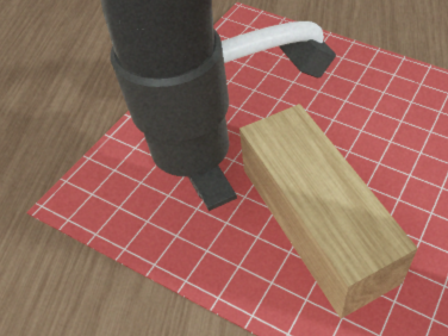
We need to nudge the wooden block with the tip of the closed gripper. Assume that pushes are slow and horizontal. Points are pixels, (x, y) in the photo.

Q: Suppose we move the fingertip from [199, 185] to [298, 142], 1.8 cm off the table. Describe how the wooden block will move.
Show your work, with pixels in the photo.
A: In the photo, it goes mostly right.
The center of mass is at [318, 204]. Projected to the push's height, it's at [318, 211].
The push's line passes above the center of mass.
Pushing right, above the center of mass, turns it clockwise.
Answer: It slides, and turns clockwise by about 30° (seen from above).
